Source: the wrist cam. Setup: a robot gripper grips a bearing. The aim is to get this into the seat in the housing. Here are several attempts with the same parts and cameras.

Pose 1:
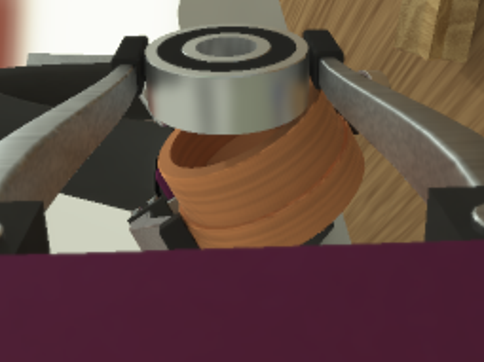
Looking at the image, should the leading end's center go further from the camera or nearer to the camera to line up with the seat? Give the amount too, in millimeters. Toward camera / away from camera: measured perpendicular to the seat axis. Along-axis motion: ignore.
Further, 7.1 mm

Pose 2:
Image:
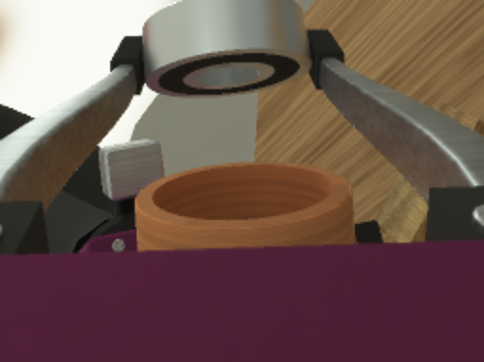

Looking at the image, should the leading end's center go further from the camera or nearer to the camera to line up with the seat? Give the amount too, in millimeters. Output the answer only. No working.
Nearer, 7.2 mm

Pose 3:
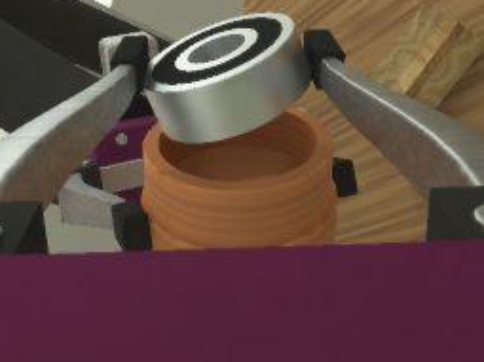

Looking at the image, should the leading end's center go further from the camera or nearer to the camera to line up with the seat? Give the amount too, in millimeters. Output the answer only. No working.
0.0 mm

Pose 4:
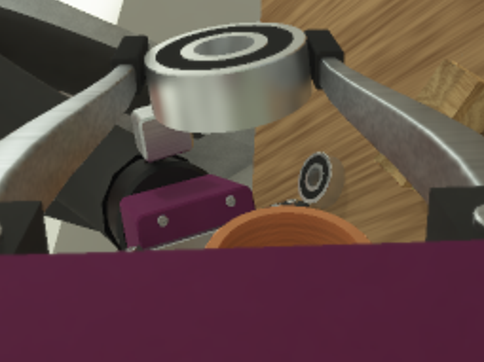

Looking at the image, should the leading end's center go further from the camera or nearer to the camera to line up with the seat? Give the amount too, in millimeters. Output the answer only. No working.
Further, 0.9 mm
